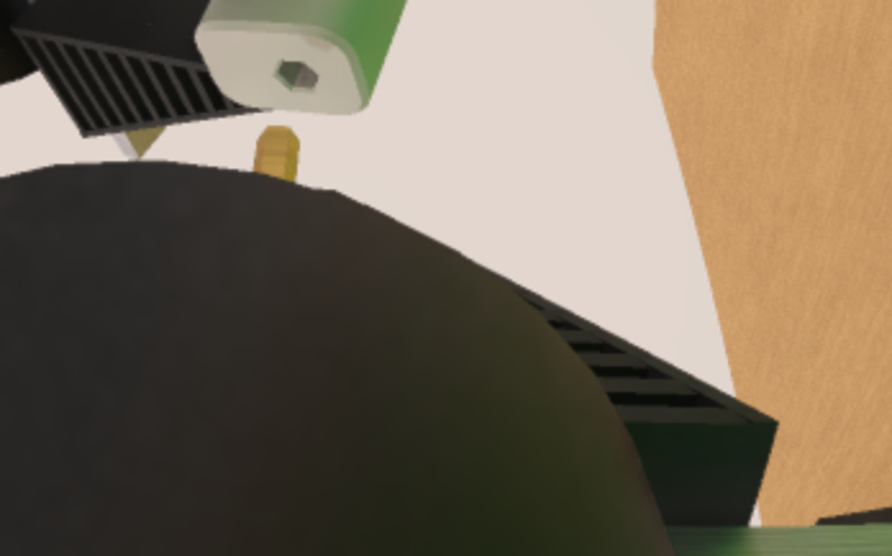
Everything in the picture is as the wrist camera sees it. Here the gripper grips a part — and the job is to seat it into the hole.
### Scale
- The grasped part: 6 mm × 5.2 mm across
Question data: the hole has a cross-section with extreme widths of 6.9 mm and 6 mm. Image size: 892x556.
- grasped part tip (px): (278, 138)
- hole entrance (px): (297, 77)
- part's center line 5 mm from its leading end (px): (275, 162)
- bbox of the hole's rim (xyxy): [276, 63, 318, 91]
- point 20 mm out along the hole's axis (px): (251, 186)
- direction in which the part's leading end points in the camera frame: [0.05, -0.72, 0.69]
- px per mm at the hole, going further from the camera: 3.9
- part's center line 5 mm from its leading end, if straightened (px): (267, 167)
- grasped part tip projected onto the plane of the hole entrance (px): (306, 72)

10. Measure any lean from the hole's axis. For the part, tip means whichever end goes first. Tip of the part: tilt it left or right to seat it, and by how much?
Right by 10°

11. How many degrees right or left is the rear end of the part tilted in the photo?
10° right.

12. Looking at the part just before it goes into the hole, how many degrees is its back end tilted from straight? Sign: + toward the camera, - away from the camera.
+19°

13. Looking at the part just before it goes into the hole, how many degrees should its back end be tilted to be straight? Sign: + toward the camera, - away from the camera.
-19°

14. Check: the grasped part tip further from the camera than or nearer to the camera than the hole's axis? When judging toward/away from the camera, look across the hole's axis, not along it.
nearer

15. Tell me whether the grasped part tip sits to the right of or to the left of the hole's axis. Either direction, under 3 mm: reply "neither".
neither
